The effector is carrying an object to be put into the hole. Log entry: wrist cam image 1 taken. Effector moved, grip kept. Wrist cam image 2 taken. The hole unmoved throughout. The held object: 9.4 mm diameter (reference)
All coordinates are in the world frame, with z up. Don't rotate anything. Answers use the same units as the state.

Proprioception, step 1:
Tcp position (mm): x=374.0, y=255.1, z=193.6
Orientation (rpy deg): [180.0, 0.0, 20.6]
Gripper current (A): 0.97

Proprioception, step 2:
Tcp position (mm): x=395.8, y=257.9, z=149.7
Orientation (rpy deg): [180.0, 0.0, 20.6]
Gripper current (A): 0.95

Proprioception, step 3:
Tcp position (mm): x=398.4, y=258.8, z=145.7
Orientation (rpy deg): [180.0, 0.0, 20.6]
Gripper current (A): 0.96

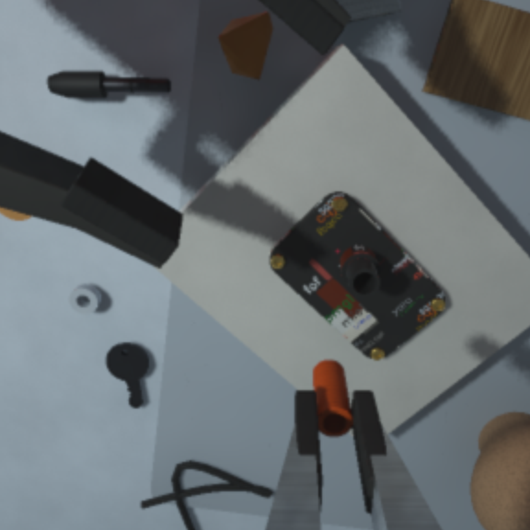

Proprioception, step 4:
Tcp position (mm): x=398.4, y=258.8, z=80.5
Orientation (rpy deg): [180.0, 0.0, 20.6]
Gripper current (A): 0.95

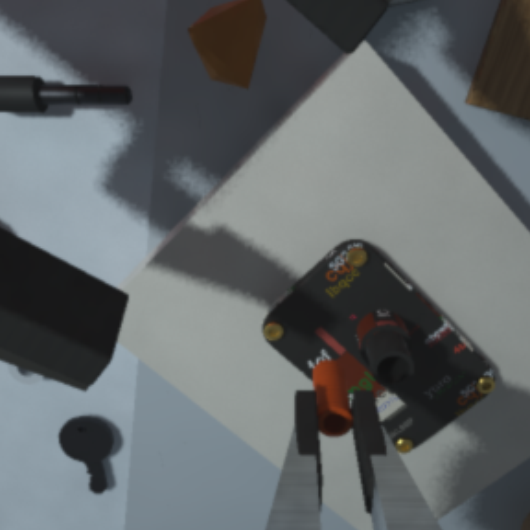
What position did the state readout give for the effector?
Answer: x=398.4, y=258.8, z=80.5
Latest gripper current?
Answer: 0.95 A
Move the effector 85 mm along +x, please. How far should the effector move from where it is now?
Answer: x=85.0, y=0.0, z=0.0
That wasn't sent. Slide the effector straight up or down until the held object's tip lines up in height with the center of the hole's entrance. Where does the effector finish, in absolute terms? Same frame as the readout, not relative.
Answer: x=398.4, y=258.8, z=76.4
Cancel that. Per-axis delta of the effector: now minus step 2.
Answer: x=2.6, y=0.9, z=-69.2
